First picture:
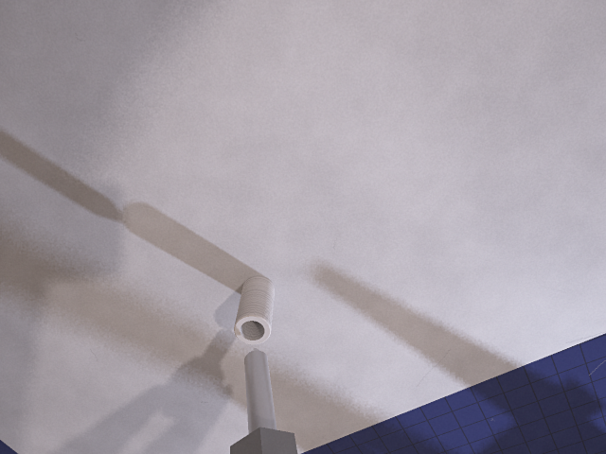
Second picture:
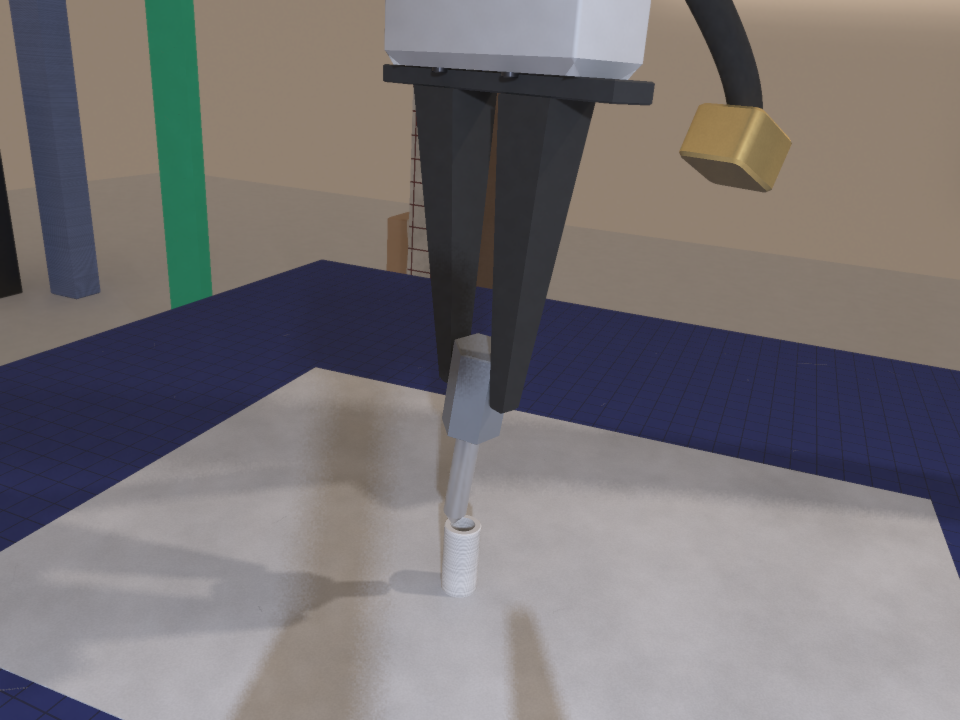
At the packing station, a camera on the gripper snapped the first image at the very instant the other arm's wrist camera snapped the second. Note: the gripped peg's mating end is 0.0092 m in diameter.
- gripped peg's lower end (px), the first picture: [255, 349]
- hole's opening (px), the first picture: [252, 330]
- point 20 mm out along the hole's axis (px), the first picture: [246, 366]
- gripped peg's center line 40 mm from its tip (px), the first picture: [263, 435]
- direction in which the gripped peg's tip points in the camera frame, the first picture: [-0.16, -0.42, 0.89]
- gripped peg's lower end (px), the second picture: [452, 521]
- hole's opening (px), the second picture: [462, 524]
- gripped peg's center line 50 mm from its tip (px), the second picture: [472, 417]
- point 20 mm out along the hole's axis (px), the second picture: [465, 481]
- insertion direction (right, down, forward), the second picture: [-0.06, 0.93, 0.36]
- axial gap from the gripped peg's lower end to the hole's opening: 4.2 mm
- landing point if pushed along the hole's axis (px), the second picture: [452, 530]
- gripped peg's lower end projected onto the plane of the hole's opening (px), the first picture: [256, 343]
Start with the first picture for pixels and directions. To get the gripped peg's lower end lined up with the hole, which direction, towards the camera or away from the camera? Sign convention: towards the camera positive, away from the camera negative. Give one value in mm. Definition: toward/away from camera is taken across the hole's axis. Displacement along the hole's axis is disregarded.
6.1
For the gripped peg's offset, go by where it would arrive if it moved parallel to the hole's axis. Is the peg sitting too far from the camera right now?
Yes
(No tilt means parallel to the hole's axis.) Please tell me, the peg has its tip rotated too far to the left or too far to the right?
Too far to the left.
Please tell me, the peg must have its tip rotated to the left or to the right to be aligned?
To the right.
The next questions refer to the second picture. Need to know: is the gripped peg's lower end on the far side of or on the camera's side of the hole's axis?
camera's side
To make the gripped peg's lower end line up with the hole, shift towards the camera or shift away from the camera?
away
